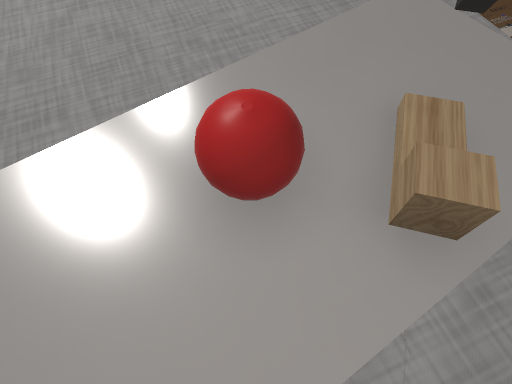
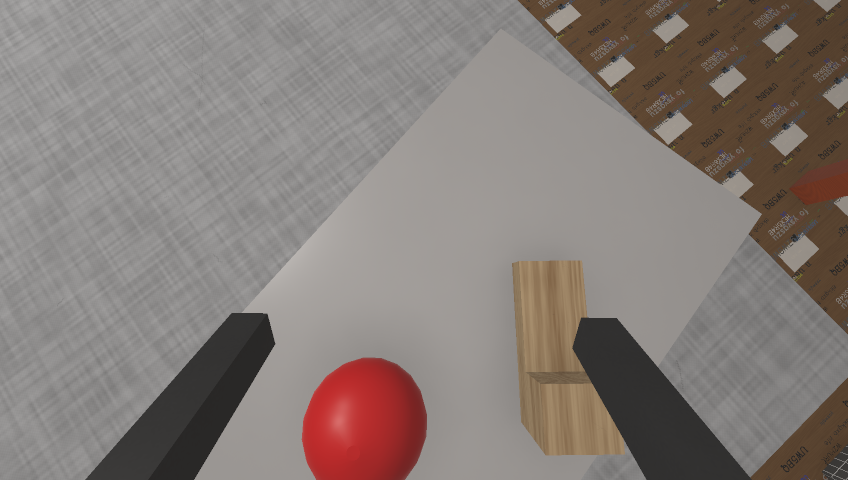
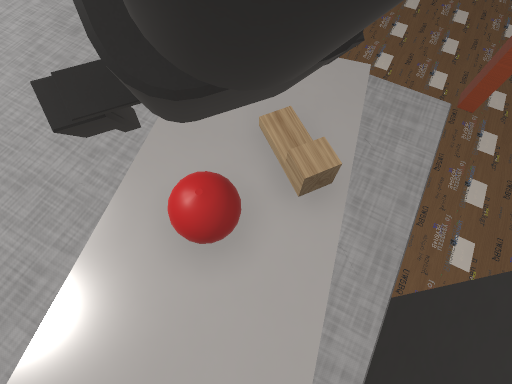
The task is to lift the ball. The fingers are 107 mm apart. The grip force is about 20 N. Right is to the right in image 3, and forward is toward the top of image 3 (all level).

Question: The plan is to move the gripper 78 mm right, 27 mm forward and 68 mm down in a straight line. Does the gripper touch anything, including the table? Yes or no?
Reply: No
